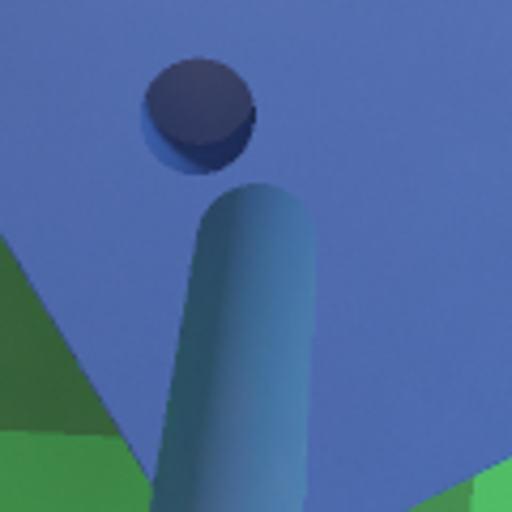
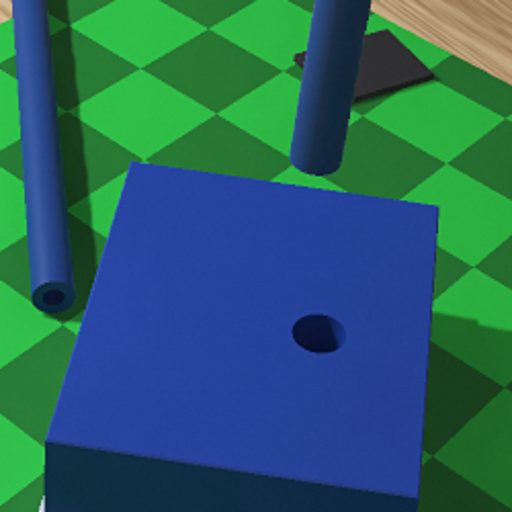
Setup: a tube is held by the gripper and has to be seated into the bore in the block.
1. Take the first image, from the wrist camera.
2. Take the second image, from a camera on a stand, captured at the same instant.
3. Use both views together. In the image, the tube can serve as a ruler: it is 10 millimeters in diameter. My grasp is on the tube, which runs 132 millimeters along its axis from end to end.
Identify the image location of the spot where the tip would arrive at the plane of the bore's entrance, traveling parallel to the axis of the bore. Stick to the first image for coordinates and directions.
(260, 112)
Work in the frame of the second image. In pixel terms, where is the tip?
(315, 158)
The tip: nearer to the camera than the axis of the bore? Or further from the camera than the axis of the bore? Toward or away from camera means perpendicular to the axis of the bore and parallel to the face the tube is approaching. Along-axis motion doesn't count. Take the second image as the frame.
further
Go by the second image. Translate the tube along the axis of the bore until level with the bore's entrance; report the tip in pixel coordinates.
(294, 320)
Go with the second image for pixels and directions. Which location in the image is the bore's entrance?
(319, 333)
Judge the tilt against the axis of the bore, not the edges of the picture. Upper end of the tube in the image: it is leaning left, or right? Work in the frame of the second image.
right
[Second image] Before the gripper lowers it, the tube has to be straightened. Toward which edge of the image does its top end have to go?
Left
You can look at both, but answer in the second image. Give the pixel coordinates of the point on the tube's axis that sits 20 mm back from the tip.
(330, 74)
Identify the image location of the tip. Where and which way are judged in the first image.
(256, 243)
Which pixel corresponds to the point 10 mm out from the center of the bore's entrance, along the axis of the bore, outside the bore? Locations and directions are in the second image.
(324, 297)
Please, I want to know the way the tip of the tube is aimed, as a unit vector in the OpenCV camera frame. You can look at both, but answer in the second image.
[-0.13, 0.80, 0.59]
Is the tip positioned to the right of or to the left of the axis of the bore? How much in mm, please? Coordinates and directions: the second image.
left, 5.4 mm
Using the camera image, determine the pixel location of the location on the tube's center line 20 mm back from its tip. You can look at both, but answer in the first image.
(246, 328)
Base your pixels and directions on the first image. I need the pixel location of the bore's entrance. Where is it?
(197, 117)
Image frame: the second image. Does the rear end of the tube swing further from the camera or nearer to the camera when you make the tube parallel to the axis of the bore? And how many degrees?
nearer, 1°
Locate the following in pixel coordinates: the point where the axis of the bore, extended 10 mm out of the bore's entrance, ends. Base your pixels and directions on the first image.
(194, 144)
